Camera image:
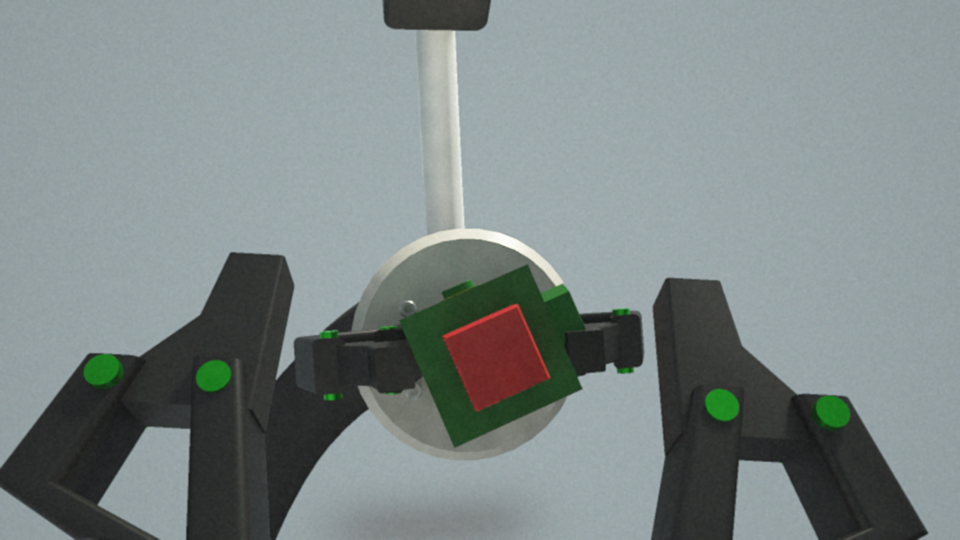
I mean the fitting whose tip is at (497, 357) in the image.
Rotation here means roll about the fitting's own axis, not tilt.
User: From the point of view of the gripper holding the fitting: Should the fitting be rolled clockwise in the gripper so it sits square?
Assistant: No
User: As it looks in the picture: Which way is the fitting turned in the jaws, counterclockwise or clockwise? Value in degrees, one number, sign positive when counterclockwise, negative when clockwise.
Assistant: 19
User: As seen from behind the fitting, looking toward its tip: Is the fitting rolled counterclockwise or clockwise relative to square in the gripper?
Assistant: Clockwise
